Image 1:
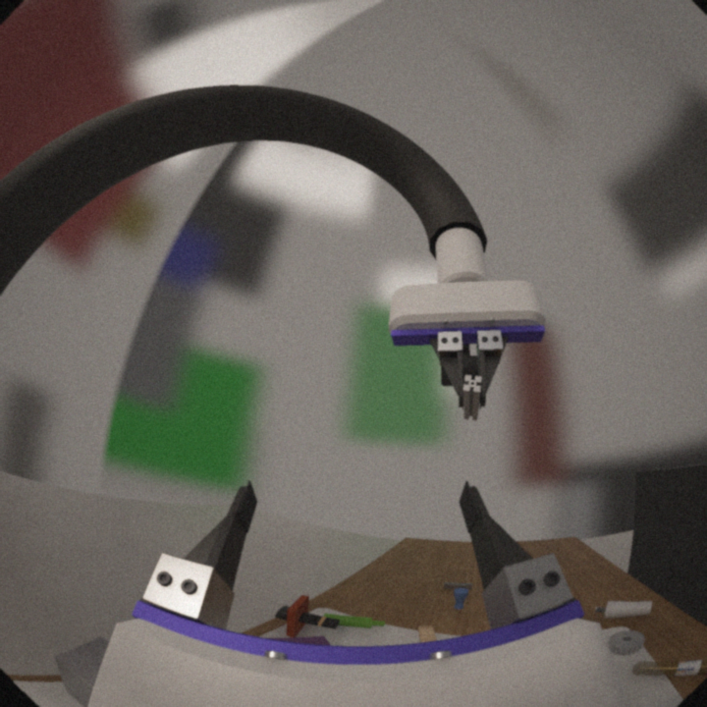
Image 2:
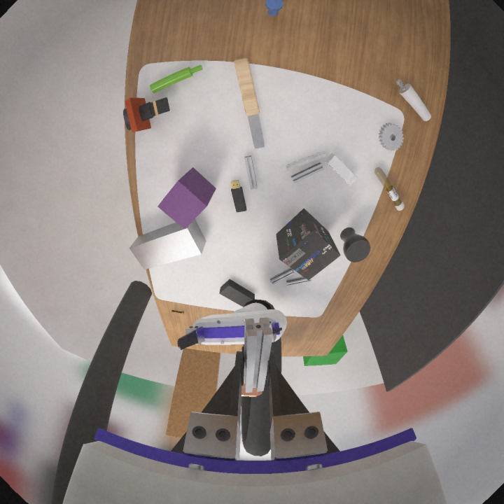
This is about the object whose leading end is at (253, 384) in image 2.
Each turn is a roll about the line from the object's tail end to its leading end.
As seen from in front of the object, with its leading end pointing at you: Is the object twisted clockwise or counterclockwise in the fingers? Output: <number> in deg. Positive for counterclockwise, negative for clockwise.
-9
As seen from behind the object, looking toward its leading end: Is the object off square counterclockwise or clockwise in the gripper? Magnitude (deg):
counterclockwise, 9 degrees
